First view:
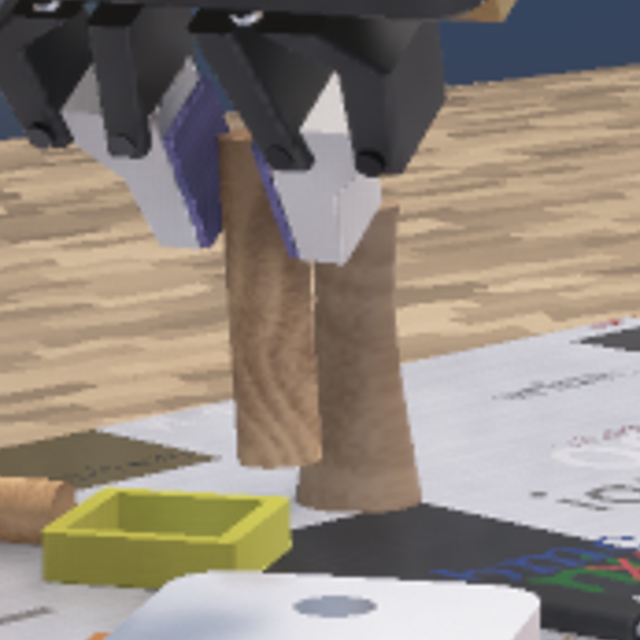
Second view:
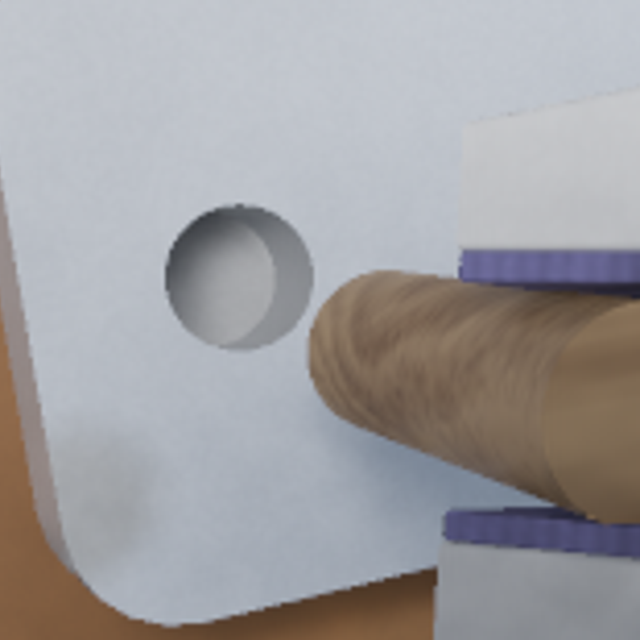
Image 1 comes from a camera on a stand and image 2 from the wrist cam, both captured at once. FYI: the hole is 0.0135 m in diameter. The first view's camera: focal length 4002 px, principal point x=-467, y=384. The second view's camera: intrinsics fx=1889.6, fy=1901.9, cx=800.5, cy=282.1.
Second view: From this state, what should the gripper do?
Tilt the gripped object's rear end 3° toward the top of the picture, pivoting on its leading end. Shift the gripped object 6 mm left and 6 mm toward the top of the picture. Then guide it straight in.
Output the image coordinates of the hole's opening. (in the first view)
x=334, y=606
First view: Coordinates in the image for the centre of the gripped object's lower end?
x=279, y=460
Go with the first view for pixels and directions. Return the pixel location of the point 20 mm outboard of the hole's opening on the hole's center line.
x=332, y=486
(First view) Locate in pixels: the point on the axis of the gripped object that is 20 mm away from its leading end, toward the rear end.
x=271, y=337
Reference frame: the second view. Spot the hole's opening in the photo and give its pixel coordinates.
x=240, y=277
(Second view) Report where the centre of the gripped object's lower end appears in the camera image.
x=387, y=350
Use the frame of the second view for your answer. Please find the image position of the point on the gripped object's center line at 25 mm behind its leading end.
x=489, y=376
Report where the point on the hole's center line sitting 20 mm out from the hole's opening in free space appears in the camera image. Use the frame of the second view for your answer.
x=293, y=275
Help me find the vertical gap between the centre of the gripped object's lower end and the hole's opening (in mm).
25 mm
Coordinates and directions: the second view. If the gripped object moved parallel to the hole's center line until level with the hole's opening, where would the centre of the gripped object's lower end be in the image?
x=310, y=344
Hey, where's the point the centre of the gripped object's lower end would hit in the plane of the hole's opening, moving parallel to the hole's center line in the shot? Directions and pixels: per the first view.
x=282, y=612
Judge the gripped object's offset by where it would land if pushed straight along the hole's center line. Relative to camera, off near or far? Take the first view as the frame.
Near
